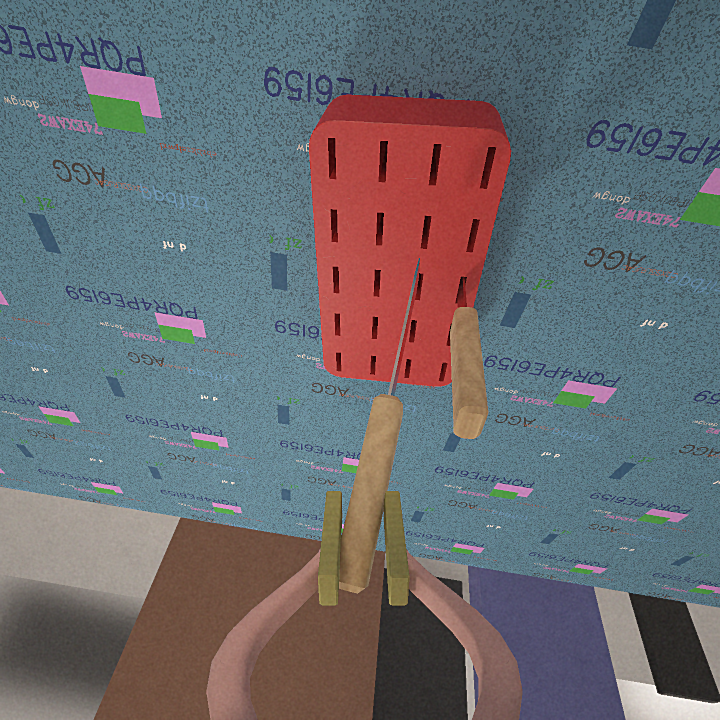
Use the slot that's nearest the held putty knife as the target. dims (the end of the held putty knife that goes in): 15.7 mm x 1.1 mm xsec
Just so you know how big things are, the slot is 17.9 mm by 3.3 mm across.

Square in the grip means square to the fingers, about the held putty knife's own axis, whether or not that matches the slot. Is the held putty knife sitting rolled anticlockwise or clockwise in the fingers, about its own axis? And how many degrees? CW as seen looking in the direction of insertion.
5° anticlockwise

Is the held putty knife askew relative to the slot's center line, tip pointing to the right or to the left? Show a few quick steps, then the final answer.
Tip at (418, 268)
50 mm back along its center line: (396, 368)
If it were straight, that would be at (415, 344)
The difference has a component of 18.5 px to the left
At about 2.63 px/mm, that's 18.5 / 2.63 = 7.0 mm
Its back end leans asin(7.0 / 50) = 8° that way, so its tip points to the right
Final answer: right

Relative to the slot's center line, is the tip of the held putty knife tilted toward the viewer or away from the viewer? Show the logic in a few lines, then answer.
Tip at (418, 268)
50 mm back along its center line: (396, 368)
If it were straight, that would be at (415, 344)
The difference has a component of 31.5 px away from the viewer
At about 1.87 px/mm, that's 31.5 / 1.87 = 16.8 mm
Its back end leans asin(16.8 / 50) = 20° that way, so its tip points toward the viewer
Final answer: toward

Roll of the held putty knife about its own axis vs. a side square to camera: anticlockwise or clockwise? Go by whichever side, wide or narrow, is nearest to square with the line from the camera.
anticlockwise

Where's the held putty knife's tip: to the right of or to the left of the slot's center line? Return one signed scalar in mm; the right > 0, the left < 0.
-2.7
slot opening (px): (425, 232)
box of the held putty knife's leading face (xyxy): [417, 258, 420, 277]
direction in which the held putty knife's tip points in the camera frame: [0.23, -0.89, 0.40]
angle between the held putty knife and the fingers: 42°
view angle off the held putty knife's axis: 53°
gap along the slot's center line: 31.5 mm
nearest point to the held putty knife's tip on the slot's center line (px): (424, 268)
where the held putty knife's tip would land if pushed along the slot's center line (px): (420, 232)
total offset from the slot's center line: 2.7 mm
